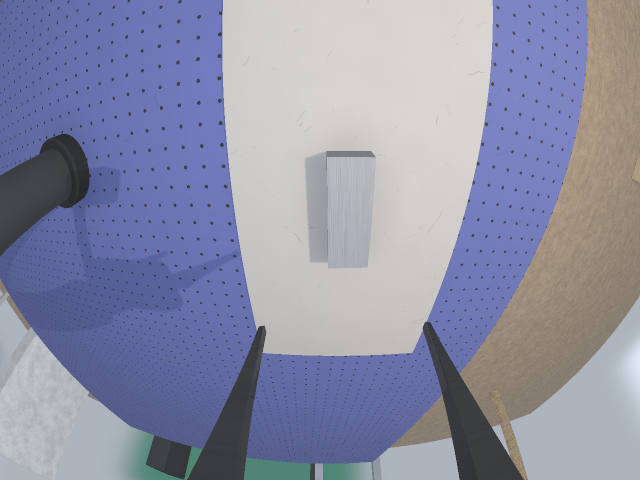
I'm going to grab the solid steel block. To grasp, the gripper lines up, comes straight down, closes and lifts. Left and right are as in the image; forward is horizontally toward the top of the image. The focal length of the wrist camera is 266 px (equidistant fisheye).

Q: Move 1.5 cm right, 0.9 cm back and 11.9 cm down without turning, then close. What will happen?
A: The fingers miss it, and close on air.
